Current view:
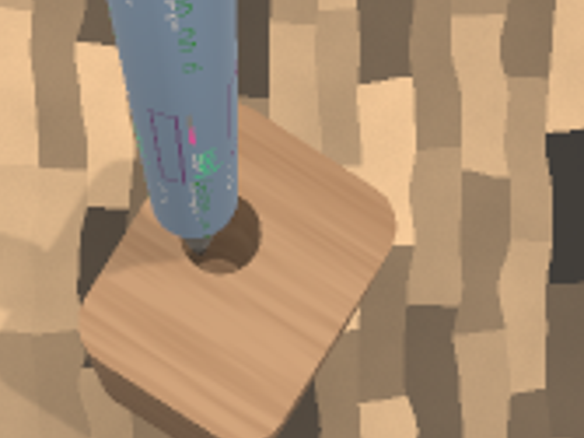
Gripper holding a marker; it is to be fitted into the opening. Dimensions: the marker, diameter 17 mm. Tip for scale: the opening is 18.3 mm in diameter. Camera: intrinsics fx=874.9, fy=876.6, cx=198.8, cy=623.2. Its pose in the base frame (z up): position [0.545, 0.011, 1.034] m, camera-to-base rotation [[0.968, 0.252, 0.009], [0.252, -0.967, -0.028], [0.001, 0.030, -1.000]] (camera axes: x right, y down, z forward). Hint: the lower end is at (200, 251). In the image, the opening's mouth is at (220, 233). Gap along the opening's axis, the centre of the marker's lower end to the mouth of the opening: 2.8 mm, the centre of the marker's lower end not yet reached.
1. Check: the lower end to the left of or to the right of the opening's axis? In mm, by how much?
left, 4 mm

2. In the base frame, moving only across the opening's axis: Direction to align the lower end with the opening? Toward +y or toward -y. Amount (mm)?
+y, 6 mm

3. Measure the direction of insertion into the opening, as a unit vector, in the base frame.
[0.00, 0.00, -1.00]
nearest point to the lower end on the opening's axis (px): (220, 227)
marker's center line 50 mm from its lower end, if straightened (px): (201, 129)
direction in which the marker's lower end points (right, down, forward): [0.05, 0.01, 1.00]
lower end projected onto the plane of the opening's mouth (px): (200, 256)

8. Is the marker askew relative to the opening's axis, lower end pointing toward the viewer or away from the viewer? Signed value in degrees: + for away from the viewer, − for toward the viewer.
-2

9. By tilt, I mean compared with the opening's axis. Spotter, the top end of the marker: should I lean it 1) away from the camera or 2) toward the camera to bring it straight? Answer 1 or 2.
2

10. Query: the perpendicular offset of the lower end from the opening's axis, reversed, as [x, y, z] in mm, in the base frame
[3.1, 6.1, 0.0]

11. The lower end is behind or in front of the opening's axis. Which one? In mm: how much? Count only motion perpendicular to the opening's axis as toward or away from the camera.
in front, 5 mm
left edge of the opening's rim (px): (179, 231)
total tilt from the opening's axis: 4°
